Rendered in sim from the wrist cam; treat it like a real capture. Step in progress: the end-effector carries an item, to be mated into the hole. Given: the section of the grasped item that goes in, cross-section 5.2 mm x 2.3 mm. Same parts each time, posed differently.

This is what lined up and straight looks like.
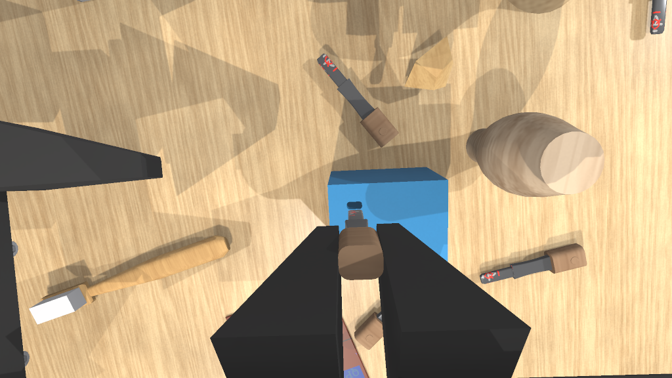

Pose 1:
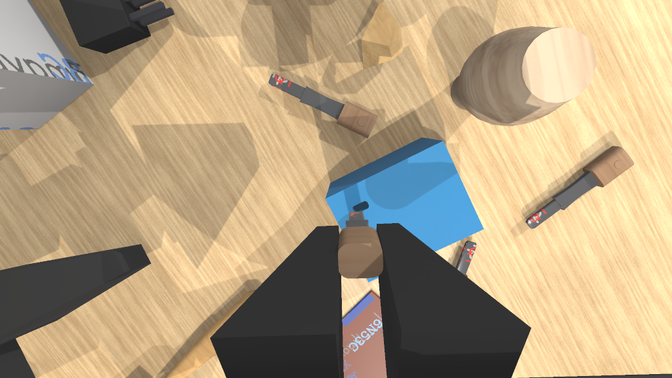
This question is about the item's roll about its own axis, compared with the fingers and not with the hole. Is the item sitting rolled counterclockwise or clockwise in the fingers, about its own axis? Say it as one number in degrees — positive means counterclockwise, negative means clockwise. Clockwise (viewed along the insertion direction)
0
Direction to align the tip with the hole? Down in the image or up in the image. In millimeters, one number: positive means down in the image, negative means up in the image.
-2.3
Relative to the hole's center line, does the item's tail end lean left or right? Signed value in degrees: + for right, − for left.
0

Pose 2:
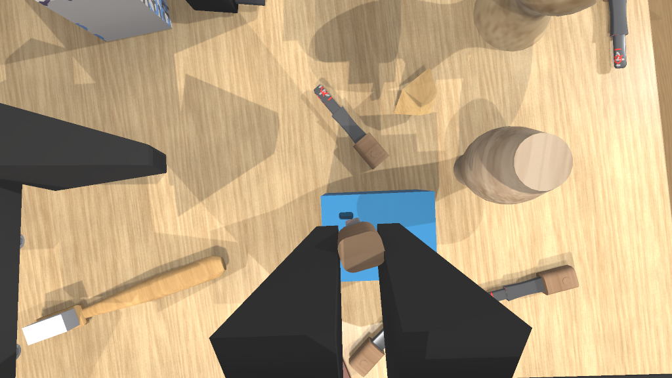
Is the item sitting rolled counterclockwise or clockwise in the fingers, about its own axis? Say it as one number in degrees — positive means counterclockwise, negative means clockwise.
14
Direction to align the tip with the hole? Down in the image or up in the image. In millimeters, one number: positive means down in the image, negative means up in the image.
-0.5
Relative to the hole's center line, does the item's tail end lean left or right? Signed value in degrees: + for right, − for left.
2

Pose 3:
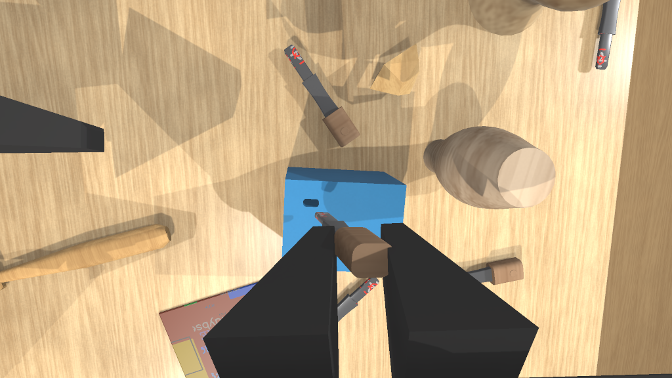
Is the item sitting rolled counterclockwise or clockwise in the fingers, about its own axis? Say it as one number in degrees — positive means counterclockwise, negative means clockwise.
-8
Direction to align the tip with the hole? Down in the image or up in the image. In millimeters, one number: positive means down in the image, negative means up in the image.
-2.6
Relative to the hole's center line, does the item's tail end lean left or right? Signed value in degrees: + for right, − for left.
11

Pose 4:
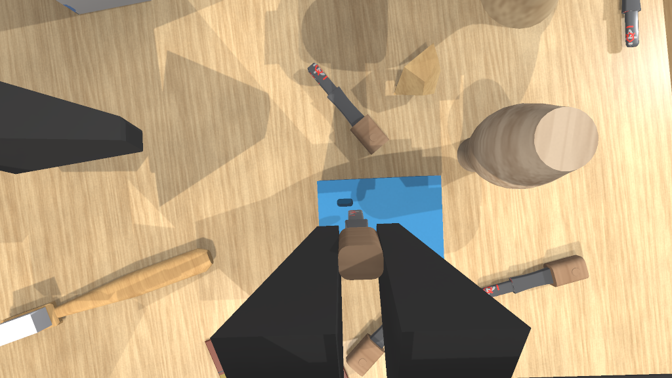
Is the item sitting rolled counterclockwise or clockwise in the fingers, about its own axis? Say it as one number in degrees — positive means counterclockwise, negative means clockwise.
0
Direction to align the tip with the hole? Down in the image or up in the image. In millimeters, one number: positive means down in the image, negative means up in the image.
-3.2
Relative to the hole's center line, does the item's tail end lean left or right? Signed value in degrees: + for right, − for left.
-1

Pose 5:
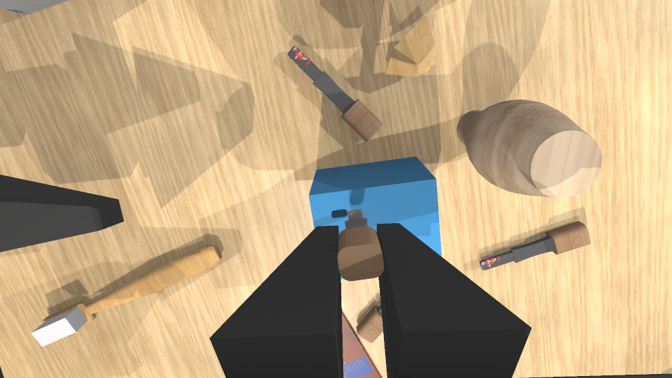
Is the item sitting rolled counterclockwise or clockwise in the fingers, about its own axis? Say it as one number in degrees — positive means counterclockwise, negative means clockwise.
6
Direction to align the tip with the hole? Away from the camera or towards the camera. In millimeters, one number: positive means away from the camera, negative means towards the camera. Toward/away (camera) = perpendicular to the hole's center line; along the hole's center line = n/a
1.4
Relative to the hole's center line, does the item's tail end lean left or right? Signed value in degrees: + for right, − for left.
0

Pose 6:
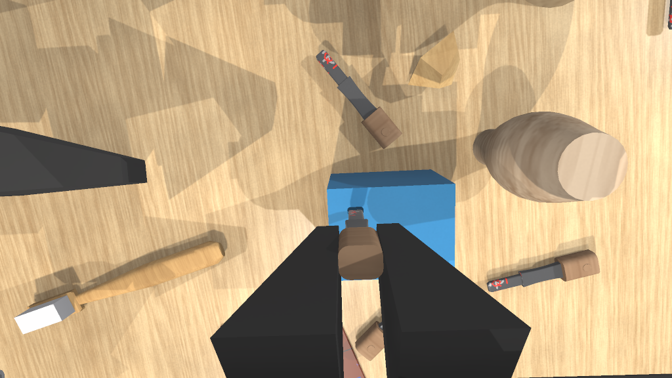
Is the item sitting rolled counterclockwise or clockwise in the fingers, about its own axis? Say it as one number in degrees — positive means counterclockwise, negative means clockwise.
0
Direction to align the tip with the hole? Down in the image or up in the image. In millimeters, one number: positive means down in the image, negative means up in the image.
0.0
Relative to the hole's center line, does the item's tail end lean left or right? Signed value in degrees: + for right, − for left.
0

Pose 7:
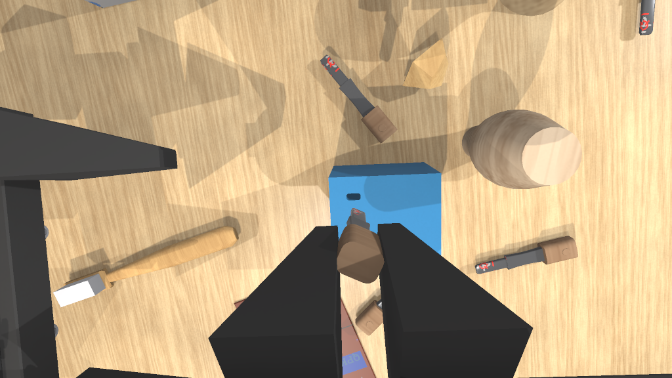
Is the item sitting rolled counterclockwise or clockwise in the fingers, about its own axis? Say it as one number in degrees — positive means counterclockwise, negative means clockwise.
-26
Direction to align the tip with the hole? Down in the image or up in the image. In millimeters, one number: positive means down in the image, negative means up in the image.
-1.0
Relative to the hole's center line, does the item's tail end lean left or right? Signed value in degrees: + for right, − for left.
0
